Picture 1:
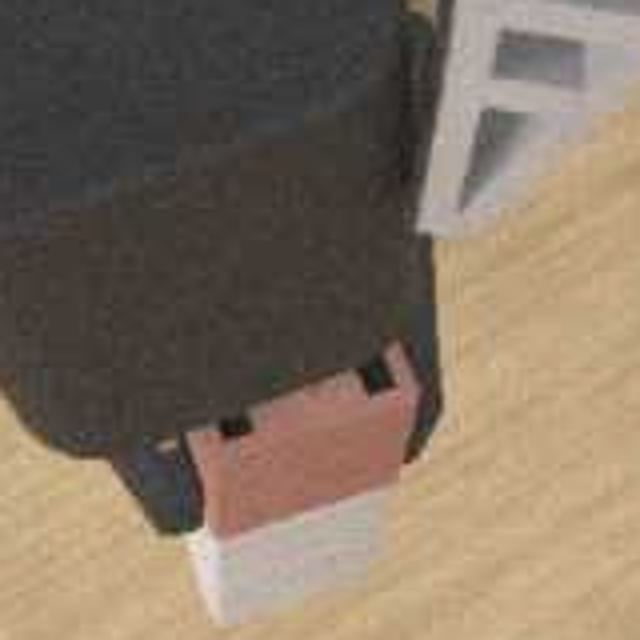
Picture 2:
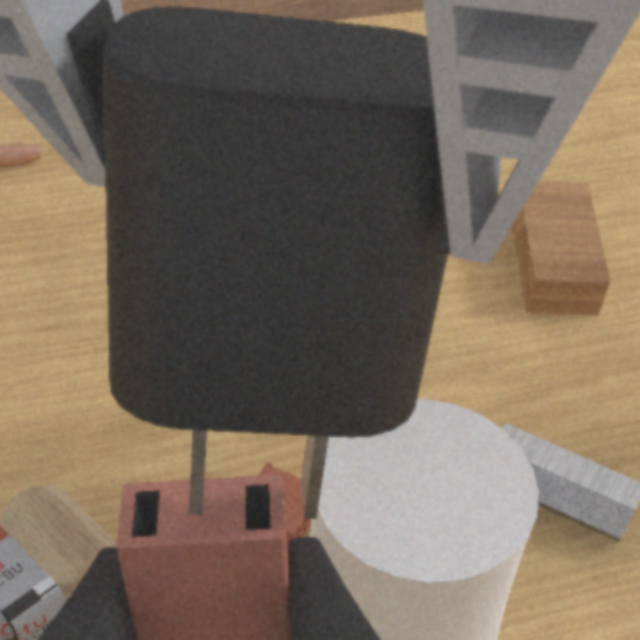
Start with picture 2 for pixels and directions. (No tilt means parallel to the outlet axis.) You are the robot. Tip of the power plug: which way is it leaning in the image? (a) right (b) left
b
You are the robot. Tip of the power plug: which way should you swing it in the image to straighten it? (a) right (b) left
a
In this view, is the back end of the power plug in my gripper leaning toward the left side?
No
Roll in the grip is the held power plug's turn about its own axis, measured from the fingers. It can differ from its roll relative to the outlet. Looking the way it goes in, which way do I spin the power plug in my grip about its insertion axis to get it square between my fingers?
Clockwise
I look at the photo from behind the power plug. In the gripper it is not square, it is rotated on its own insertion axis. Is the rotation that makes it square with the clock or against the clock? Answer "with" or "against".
with
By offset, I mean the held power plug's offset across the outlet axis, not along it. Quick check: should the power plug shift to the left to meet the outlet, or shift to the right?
It should shift to the left.
